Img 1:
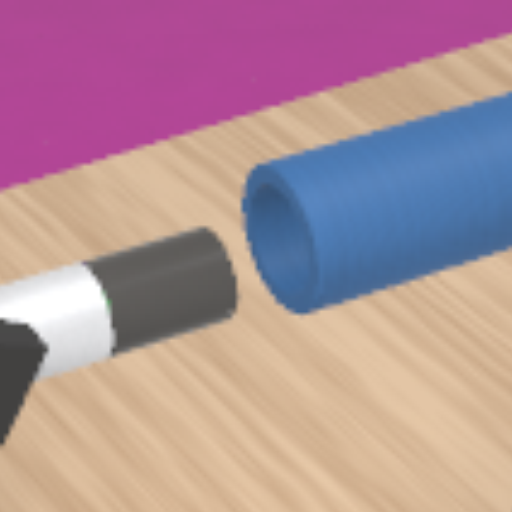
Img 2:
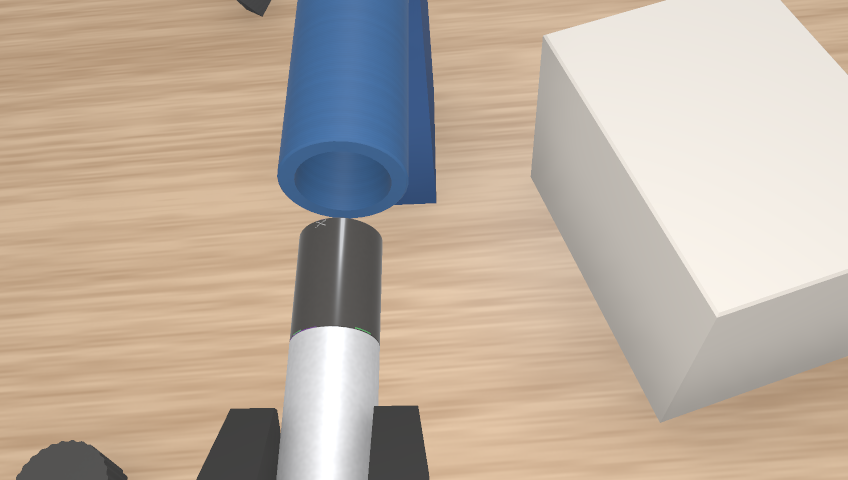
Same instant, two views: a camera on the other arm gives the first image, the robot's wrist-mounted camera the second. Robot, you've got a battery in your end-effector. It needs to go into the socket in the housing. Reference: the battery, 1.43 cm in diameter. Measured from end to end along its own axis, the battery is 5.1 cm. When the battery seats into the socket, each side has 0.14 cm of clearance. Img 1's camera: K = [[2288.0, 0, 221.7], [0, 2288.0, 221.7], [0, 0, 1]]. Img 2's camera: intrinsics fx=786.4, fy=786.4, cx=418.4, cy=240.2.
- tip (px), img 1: [216, 273]
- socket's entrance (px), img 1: [279, 240]
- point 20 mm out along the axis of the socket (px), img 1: [158, 277]
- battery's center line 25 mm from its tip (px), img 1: [60, 320]
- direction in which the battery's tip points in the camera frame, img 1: [0.88, -0.26, 0.40]
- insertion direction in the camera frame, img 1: [0.88, -0.26, 0.40]
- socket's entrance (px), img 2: [343, 182]
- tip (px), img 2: [341, 239]
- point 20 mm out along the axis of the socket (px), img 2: [337, 280]
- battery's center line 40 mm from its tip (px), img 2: [327, 470]
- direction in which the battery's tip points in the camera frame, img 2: [0.00, -0.84, 0.55]
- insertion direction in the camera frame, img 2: [-0.01, -0.84, 0.55]
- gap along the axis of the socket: 10.5 mm
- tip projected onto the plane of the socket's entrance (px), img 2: [344, 190]
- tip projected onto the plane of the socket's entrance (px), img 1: [278, 254]

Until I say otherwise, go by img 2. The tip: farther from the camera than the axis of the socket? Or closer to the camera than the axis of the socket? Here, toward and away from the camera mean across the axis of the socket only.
farther

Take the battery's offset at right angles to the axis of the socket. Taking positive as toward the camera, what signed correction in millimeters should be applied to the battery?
+2.5 mm

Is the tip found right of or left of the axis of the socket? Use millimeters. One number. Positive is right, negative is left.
+0.3
